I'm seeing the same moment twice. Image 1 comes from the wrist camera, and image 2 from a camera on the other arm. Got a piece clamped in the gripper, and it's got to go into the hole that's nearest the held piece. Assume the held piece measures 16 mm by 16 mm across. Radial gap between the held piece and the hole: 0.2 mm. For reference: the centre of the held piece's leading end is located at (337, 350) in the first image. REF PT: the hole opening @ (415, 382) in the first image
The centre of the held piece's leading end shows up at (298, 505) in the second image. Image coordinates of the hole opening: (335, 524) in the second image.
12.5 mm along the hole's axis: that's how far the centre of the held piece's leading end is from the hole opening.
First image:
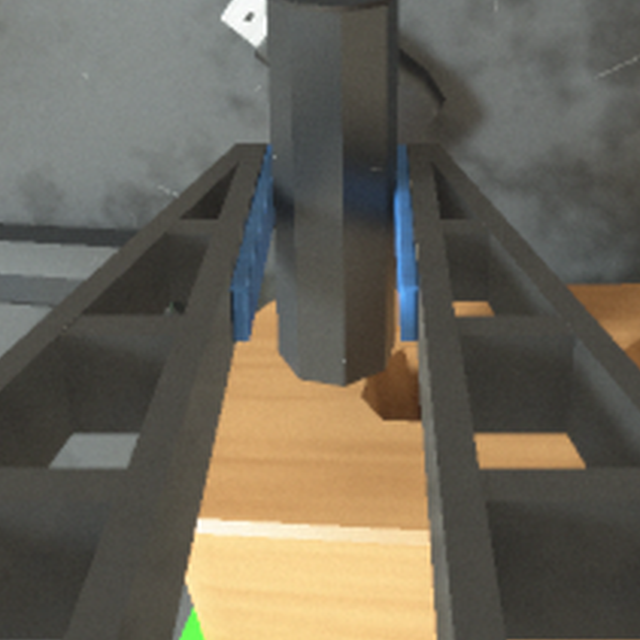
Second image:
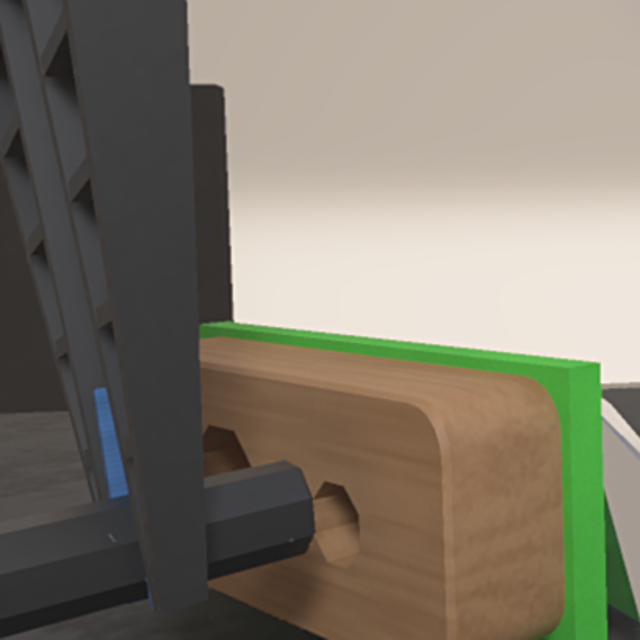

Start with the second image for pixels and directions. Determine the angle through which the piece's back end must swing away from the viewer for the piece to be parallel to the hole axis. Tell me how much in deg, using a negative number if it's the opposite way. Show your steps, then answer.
Tip at (298, 505)
30 mm back along its center line: (119, 550)
If it were straight, that would be at (129, 547)
The difference has a component of 14.1 px away from the viewer
At about 2.57 px/mm, that's 14.1 / 2.57 = 5.5 mm
Its back end leans asin(5.5 / 30) = 11° that way, so its tip points toward the viewer
Answer: -11
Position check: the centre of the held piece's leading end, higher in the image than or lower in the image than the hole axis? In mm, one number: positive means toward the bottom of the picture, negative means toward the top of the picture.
-5.2
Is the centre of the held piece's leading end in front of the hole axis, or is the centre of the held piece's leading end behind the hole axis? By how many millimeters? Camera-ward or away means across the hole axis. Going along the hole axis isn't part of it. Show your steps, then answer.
The second image: tip at (298, 505), hole at (335, 524)
The first image: tip at (337, 350), hole at (415, 382)
Let g be the gap along the axis, d the offset away from the second image's camera, and s the offset downward in the second image
s ≈ -5.2 mm
In the second image it looks 5.5 mm out along the axis: 0.86 g + 0.51 d + 0.01 s = 5.5
In the first image it looks -10.2 mm across the axis (right is positive): 1.0 d + 0.01 s = -10.2
Solving: g = 12.5 mm, d = -10.1 mm
Answer: 10.1 mm in front
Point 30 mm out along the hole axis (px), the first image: (380, 214)
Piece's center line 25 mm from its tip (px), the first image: (335, 196)
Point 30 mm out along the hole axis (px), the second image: (184, 565)
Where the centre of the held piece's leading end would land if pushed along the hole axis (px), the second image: (358, 490)
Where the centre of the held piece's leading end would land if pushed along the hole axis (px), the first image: (353, 419)
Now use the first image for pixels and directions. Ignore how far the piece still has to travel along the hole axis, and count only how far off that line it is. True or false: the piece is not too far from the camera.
True
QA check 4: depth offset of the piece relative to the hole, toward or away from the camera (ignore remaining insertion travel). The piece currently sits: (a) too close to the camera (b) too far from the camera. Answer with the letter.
a
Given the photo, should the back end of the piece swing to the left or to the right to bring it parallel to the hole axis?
Left
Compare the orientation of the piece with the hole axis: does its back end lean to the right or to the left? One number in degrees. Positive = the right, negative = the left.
11
